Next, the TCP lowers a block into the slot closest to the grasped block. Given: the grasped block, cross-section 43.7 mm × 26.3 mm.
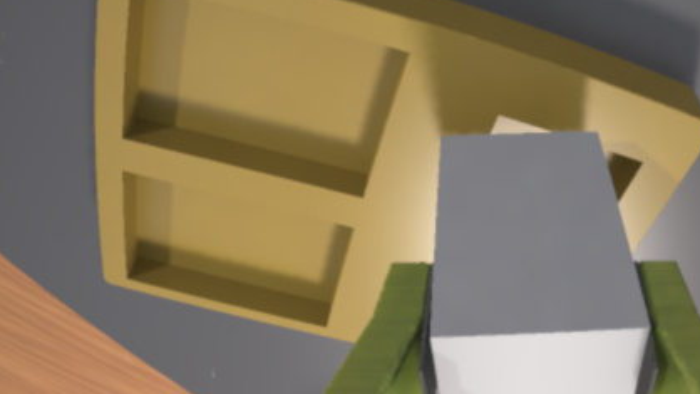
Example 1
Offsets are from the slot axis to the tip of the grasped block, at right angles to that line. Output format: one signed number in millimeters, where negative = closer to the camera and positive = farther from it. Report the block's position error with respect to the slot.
-15.9
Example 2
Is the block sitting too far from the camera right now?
No
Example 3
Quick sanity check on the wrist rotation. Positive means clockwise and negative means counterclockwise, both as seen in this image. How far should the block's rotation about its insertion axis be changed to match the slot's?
21.9°
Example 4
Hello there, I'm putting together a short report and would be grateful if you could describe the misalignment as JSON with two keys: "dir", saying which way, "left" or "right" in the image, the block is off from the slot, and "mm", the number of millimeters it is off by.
{"dir": "left", "mm": 9.8}
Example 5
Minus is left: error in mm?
-9.8 mm
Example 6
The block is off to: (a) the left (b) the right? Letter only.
a
